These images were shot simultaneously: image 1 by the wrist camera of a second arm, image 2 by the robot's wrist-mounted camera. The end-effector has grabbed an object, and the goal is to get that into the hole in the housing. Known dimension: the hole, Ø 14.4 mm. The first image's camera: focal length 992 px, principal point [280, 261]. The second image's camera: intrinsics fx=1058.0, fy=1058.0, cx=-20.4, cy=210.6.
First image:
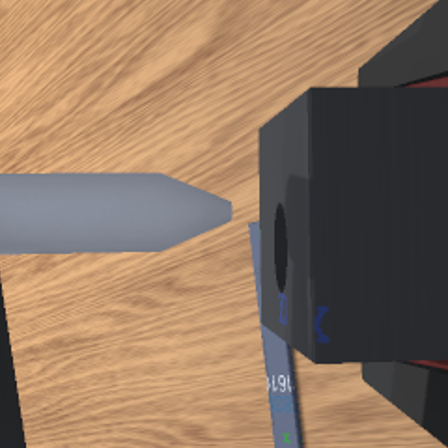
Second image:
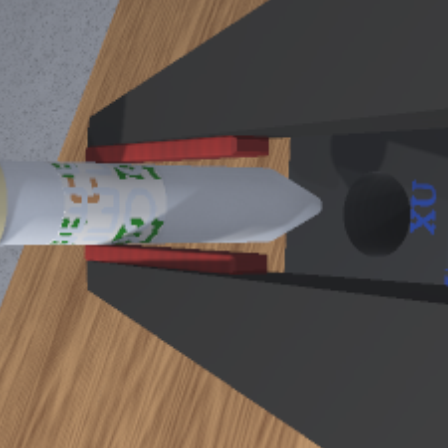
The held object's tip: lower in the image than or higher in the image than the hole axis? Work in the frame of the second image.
higher

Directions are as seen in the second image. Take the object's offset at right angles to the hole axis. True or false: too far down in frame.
False

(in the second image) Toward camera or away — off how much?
5.8 mm away from the camera.

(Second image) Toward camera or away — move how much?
5.8 mm toward the camera.

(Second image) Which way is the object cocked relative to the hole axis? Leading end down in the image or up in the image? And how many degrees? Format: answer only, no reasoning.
0°
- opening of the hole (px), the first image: [280, 247]
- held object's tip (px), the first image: [231, 211]
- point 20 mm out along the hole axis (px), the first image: [152, 250]
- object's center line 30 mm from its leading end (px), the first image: [33, 213]
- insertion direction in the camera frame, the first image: [0.99, -0.02, 0.14]
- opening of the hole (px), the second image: [375, 214]
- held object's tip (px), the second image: [315, 205]
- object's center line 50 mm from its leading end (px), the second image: [58, 203]
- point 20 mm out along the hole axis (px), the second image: [283, 214]
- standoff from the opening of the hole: 7.8 mm
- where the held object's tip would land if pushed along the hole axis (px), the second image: [349, 205]
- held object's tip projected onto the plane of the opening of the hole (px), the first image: [280, 210]
